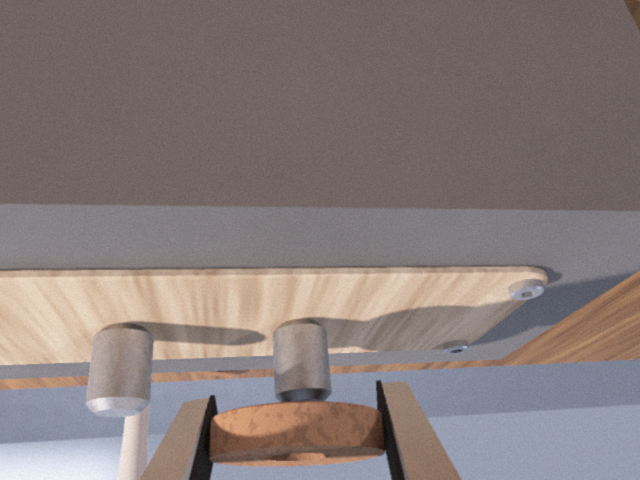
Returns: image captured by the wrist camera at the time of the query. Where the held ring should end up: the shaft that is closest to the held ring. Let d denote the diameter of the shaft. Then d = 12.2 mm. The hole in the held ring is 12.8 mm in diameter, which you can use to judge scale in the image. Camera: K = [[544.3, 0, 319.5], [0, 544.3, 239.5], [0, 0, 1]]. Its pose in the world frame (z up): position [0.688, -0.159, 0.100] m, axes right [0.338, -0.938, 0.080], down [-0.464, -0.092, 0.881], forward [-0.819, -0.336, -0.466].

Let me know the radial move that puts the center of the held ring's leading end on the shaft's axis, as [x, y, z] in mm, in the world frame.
[-2.9, -2.7, 0.0]
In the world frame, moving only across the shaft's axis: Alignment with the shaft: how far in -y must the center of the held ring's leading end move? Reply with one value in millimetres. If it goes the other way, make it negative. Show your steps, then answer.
Move right ≈ 1.6 mm, along [0.32, -0.95, 0.00]
Move away from the camera ≈ 3.6 mm, along [-0.95, -0.32, 0.00]
y: 1.6 × -0.95 + 3.6 × -0.32 = -2.7 mm
Final answer: 2.7
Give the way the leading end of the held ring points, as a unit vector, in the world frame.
[0.01, -0.04, -1.00]
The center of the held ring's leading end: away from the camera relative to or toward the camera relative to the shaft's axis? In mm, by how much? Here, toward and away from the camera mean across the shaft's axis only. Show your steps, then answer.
Leading end at [297, 418], shaft at [304, 403]
Gap along the axis ≈ 3.6 mm
Pushed straight on, it lands at [296, 400]
Its miss has a component of 3.6 px toward the camera
Scale that way ≈ 0.99 px/mm
Offset = 3.6 / 0.99 = 3.6 mm
Final answer: 3.6 mm toward
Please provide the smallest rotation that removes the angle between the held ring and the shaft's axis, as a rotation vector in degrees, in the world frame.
[2, 1, 0]
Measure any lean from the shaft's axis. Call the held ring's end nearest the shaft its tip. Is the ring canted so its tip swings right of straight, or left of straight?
Right
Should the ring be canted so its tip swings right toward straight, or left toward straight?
Left
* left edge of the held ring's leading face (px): [212, 421]
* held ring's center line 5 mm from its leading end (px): [297, 444]
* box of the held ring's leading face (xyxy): [211, 400, 381, 432]
